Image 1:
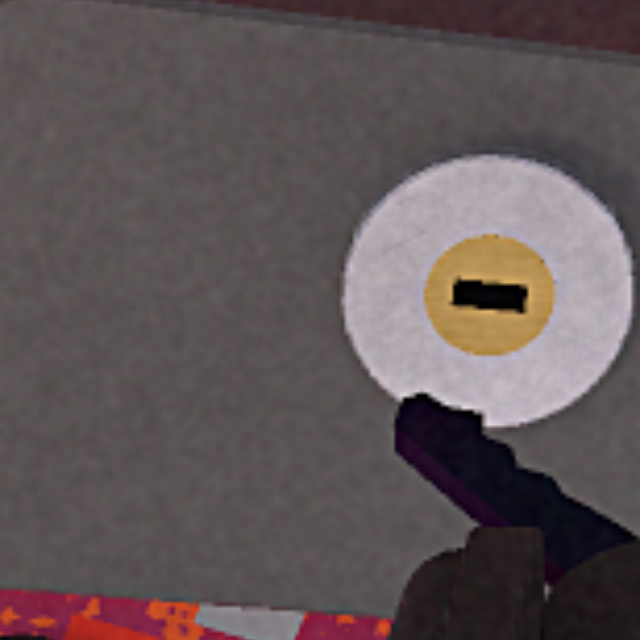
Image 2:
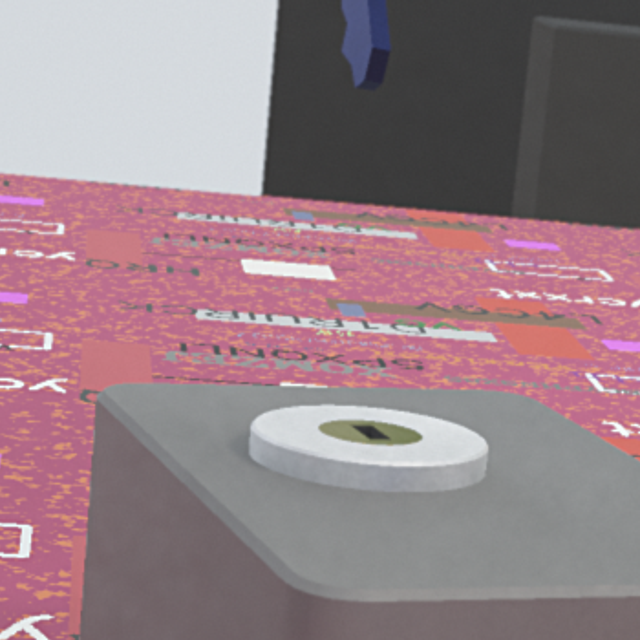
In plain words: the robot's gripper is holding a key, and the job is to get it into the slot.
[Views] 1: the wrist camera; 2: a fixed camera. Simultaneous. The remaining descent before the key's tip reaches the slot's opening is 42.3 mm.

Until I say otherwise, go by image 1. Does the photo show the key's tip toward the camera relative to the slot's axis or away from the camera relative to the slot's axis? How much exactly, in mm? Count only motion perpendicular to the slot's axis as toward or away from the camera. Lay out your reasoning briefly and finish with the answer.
Image 1: tip at x=412, y=408, slot at x=490, y=295
Image 2: tip at x=368, y=85, slot at x=370, y=432
Let g be the gap along the axis, d the offset away from image 1's camera, and s the offset to the right in image 1
s ≈ -6.1 mm
In image 1 it looks 8.9 mm out along the axis: 0.37 g + 0.93 d + 0.03 s = 8.9
In image 2 it looks 39.3 mm out along the axis: 0.97 g + 0.09 d + 0.21 s = 39.3
Solving: g = 42.5 mm, d = -7.1 mm
Answer: toward, 7.1 mm
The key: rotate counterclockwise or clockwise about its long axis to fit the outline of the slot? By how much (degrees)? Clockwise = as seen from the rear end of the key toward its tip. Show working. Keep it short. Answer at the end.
Across its tip, its midline runs from x=401, y=412 to x=423, y=404
Matched to the slot, that would run from x=401, y=410 to x=423, y=406
So it's rolled about 9° counterclockwise
Answer: clockwise, 9°
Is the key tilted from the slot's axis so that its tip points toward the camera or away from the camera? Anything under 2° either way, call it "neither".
toward
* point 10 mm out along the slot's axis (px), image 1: x=488, y=336
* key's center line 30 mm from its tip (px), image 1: x=629, y=589
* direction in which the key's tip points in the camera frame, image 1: [-0.64, -0.30, 0.71]
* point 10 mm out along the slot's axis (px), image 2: x=378, y=352
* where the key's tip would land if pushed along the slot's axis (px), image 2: x=334, y=445
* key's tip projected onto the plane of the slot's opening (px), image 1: x=431, y=223
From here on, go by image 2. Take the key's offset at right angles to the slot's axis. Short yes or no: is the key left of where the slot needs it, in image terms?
Yes
